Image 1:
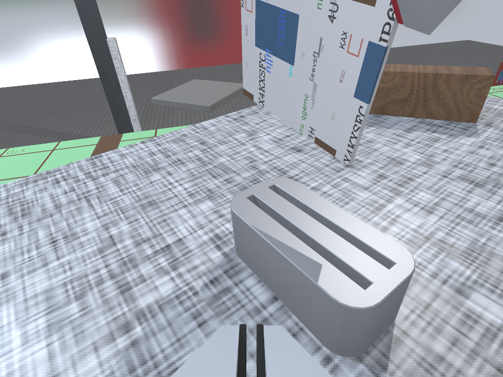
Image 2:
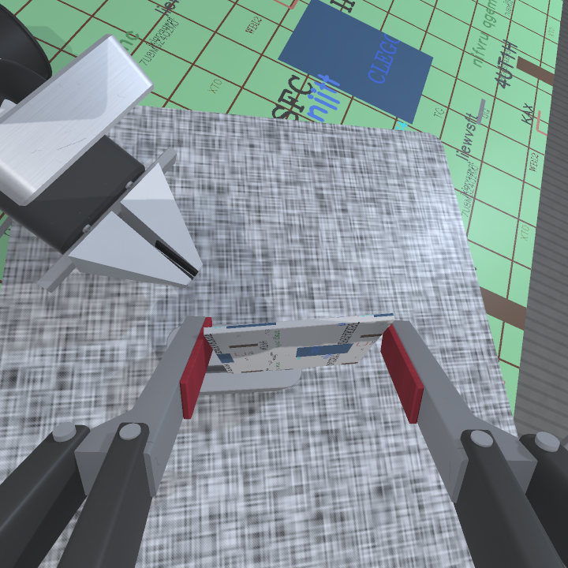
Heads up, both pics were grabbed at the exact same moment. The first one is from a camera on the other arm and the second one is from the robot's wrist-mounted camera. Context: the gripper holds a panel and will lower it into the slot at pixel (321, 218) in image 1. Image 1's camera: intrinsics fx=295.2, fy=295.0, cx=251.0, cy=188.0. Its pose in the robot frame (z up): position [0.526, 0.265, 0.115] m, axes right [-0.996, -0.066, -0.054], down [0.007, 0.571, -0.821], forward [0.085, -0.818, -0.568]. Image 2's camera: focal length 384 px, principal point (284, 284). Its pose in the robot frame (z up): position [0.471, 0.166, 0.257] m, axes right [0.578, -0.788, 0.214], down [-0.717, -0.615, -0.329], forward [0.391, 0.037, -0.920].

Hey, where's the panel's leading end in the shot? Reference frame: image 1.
(290, 124)
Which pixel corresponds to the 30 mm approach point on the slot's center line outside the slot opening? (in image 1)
(327, 157)
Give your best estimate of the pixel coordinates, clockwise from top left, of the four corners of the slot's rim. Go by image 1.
(268, 187), (274, 184), (395, 263), (388, 268)
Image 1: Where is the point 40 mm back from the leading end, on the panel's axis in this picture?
(301, 22)
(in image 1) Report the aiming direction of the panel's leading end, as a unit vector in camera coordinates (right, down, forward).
[0.00, 0.68, 0.73]
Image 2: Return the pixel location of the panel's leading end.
(293, 366)
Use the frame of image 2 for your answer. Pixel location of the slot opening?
(236, 368)
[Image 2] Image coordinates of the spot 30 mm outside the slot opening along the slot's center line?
(242, 360)
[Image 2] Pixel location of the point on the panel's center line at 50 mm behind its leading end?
(297, 339)
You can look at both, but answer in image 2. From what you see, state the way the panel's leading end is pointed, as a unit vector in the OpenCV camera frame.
[-0.01, 0.40, 0.92]
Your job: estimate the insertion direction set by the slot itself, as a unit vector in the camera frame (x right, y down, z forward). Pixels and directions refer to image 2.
[-0.21, 0.33, 0.92]
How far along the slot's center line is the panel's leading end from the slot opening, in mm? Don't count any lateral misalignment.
34.1 mm
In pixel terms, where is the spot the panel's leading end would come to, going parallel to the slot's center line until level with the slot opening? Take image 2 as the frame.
(279, 373)
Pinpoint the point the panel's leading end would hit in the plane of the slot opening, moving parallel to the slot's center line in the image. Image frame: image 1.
(288, 189)
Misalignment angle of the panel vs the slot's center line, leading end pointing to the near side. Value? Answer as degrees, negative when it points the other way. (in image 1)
-11
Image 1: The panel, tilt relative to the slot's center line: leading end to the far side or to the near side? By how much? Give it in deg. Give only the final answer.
far side, 11 deg
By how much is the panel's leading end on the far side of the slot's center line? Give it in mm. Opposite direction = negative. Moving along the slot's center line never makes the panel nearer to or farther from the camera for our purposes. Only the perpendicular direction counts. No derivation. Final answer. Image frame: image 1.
20.5
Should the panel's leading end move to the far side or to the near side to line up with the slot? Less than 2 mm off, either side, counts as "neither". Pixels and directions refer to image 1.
near side
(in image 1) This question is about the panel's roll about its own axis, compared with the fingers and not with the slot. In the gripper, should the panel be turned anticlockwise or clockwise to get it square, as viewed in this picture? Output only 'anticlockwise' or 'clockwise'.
clockwise
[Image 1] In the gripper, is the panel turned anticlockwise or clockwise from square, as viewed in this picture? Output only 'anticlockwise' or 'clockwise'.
anticlockwise
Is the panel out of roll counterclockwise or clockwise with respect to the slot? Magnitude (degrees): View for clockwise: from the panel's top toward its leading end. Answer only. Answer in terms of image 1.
0 deg
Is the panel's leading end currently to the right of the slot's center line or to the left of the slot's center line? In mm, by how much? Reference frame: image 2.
right, 25.4 mm
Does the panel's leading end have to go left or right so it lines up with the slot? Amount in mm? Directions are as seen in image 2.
left, 25.4 mm
